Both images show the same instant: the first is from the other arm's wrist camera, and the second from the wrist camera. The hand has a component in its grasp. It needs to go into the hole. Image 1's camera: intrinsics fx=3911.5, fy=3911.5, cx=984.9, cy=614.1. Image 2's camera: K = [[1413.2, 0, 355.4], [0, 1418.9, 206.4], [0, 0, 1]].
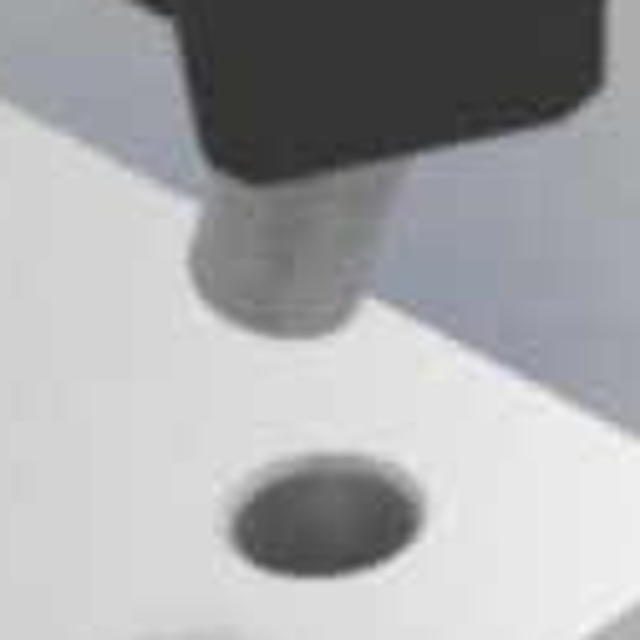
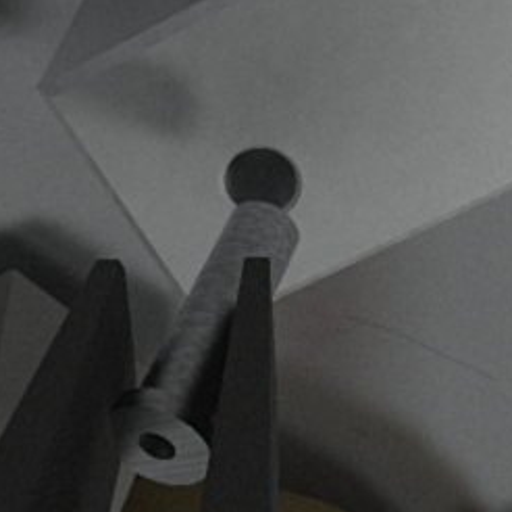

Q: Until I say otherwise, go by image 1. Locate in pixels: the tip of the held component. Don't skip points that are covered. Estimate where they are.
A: x=275, y=274
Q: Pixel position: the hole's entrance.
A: x=323, y=513
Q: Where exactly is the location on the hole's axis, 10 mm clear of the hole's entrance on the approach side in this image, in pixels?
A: x=302, y=309
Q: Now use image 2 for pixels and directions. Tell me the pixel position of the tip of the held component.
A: x=264, y=229
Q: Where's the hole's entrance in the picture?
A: x=260, y=183
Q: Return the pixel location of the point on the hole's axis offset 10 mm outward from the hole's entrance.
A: x=253, y=230
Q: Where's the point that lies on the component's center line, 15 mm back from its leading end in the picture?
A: x=208, y=342
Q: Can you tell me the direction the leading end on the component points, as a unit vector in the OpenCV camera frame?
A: [0.28, -0.64, 0.72]
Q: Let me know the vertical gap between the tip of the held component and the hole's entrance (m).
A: 0.011
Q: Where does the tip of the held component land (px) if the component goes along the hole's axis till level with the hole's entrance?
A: x=270, y=177
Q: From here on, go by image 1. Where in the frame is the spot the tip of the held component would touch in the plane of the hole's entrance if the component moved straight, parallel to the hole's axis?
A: x=300, y=502
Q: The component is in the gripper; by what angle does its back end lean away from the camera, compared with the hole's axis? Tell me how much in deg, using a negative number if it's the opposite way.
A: -13
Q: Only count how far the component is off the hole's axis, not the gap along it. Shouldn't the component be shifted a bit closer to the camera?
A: Yes
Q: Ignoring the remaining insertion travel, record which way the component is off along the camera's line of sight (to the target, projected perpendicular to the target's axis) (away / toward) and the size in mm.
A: Away, 1 mm
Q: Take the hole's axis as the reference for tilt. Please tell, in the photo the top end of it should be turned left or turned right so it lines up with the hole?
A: left
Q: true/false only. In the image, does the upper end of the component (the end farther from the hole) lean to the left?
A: false
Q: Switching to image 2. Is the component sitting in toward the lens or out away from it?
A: in
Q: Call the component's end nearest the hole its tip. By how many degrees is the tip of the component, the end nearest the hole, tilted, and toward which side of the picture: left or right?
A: 14° to the right
